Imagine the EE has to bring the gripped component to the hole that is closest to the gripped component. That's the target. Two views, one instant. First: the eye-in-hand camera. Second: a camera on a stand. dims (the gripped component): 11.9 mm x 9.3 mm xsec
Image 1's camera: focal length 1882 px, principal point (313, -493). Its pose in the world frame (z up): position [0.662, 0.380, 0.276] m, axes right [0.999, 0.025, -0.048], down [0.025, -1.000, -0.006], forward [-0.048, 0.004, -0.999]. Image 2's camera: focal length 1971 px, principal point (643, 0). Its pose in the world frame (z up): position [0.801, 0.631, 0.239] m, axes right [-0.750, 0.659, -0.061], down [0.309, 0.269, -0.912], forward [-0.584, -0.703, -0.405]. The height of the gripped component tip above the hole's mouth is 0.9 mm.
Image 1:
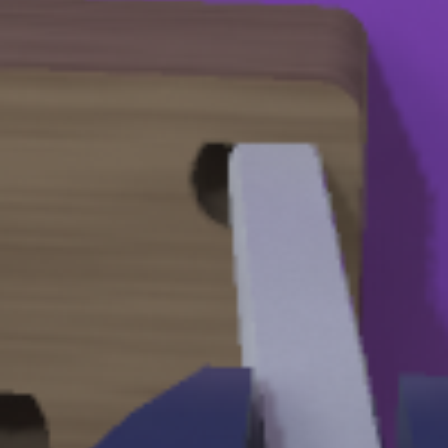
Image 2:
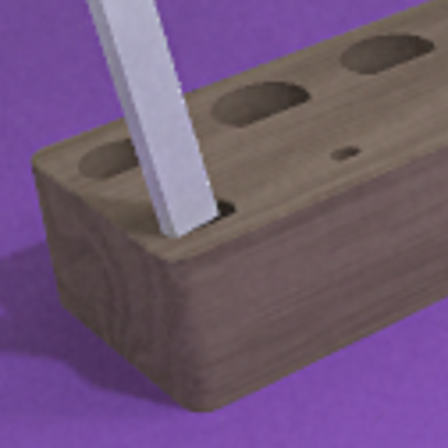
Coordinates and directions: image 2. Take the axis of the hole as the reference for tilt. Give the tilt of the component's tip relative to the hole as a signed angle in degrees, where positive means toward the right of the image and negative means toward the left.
+6°
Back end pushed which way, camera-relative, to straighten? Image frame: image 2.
Away from the camera.
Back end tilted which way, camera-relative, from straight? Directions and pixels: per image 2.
Toward the camera.
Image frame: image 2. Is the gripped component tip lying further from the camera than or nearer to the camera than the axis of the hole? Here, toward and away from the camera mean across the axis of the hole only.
Nearer
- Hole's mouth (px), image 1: (245, 179)
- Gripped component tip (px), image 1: (275, 170)
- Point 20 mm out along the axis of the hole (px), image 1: (231, 240)
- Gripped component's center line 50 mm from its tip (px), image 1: (300, 343)
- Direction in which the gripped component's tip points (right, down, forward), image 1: [-0.07, 0.01, 1.00]
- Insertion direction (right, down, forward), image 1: [0.05, 0.01, 1.00]
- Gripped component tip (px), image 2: (189, 220)
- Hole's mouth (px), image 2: (202, 214)
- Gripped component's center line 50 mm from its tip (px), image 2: (123, 10)
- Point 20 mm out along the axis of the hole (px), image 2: (187, 129)
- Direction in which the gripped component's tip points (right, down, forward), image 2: [0.15, 0.87, 0.47]
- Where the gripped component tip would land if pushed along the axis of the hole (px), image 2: (190, 224)
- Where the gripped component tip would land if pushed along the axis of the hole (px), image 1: (275, 168)
